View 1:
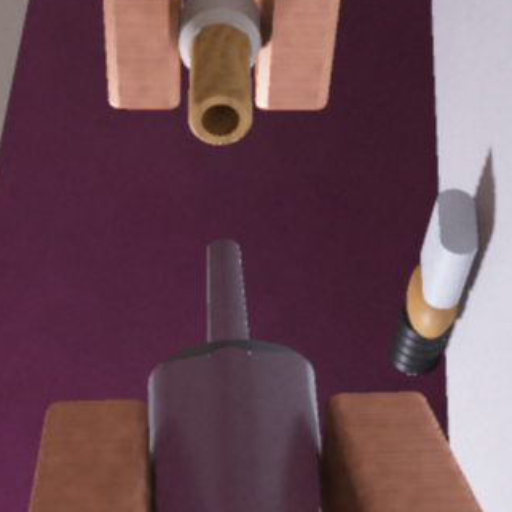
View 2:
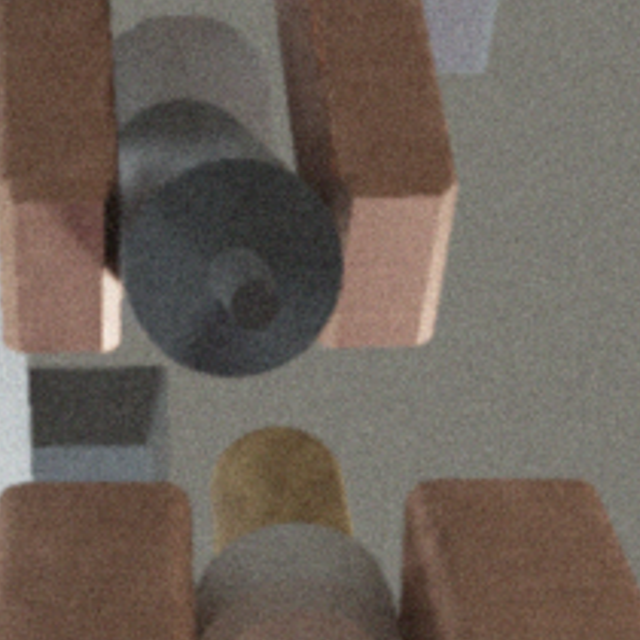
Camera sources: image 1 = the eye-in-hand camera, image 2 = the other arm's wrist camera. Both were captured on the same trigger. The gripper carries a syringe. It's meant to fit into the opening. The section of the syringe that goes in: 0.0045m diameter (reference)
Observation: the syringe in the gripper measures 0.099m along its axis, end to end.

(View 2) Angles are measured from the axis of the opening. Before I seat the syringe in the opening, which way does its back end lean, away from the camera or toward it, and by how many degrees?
Away from the camera, by 11 degrees.

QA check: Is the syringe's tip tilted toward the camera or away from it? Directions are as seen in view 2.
The tip is tilted 11° toward the camera.

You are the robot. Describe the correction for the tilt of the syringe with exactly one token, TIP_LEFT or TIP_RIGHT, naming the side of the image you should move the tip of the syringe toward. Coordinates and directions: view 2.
TIP_LEFT

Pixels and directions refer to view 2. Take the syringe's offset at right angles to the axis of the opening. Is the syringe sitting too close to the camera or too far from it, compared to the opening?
Too close

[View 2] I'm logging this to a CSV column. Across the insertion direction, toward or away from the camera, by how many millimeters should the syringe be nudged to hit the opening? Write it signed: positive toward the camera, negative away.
-2

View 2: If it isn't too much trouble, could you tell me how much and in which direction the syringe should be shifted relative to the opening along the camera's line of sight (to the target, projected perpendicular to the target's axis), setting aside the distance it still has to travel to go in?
2 mm away from the camera
